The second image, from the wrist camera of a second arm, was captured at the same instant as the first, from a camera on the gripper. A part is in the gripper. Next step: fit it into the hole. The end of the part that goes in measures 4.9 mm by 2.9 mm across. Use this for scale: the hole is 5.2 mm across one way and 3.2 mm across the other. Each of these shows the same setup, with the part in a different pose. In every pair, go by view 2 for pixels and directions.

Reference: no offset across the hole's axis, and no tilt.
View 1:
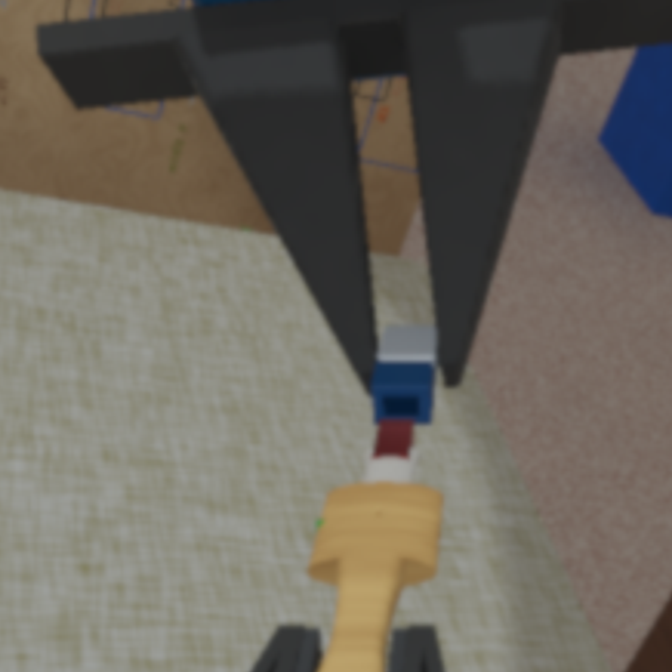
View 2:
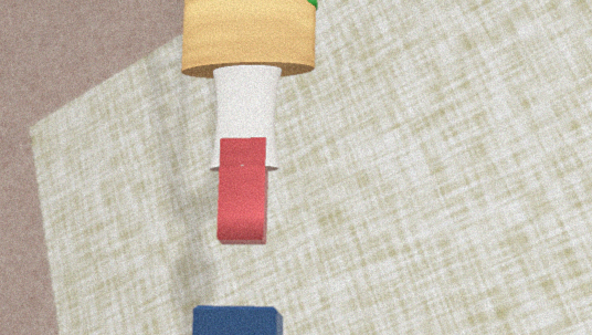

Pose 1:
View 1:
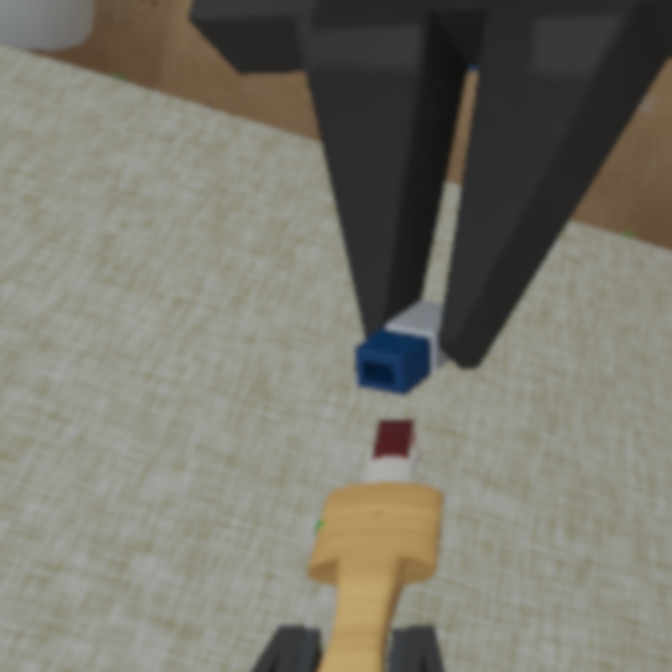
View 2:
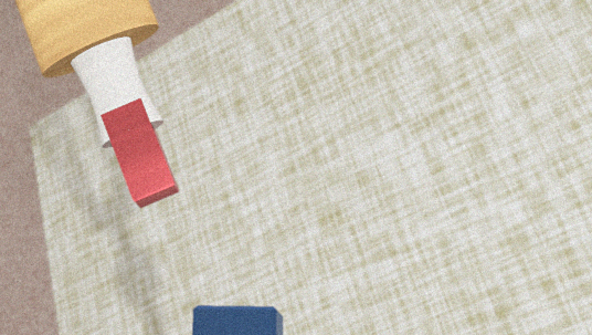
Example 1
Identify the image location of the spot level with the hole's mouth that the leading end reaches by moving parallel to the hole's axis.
[151, 309]
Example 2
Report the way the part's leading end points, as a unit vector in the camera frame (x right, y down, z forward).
[0.37, 0.90, -0.23]

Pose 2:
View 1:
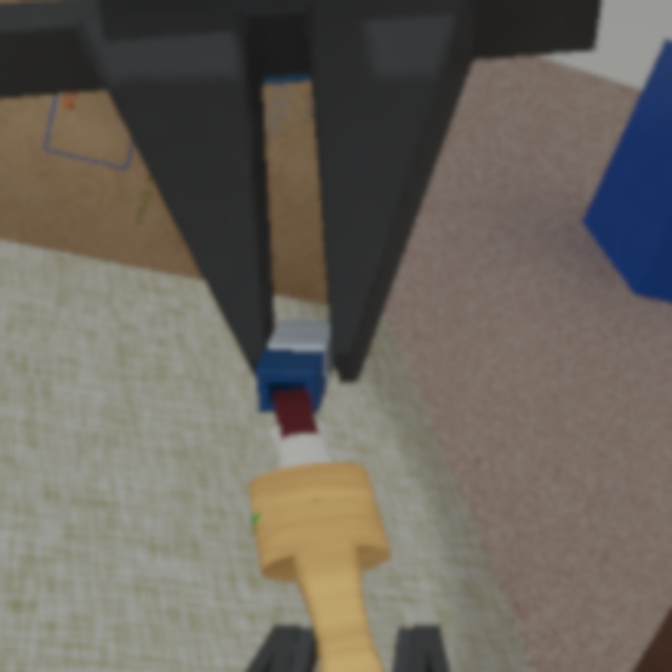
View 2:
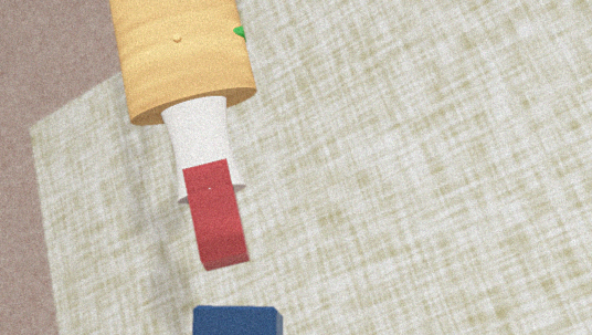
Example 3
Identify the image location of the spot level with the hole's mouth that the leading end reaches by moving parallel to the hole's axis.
[224, 307]
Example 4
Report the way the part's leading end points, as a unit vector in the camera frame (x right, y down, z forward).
[0.20, 0.91, -0.35]

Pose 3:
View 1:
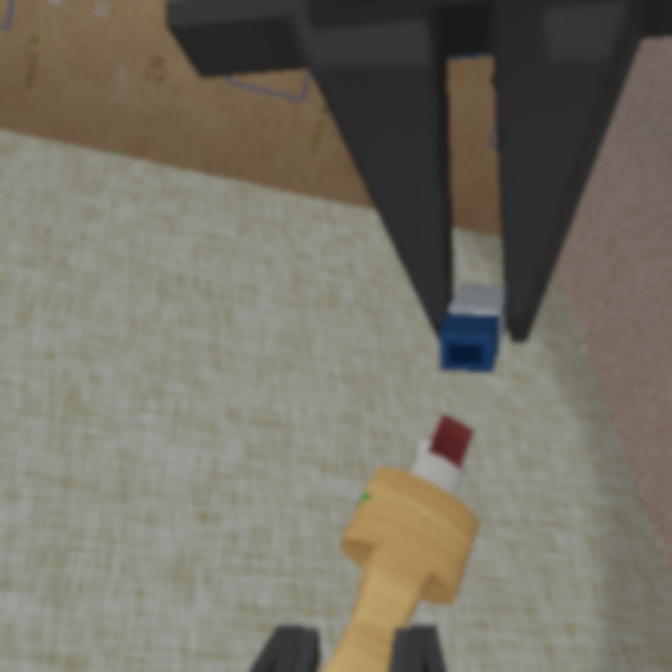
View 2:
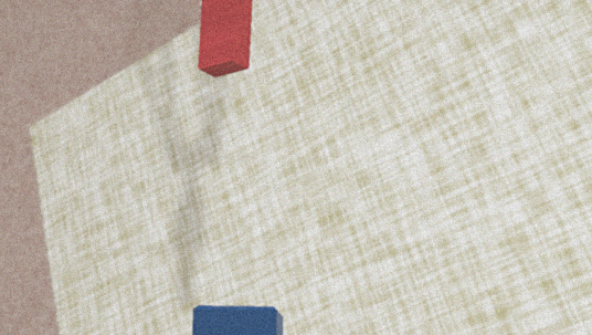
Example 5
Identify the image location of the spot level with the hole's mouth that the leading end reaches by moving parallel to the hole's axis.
[214, 308]
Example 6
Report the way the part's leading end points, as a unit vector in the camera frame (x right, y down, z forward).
[-0.05, 0.99, -0.16]
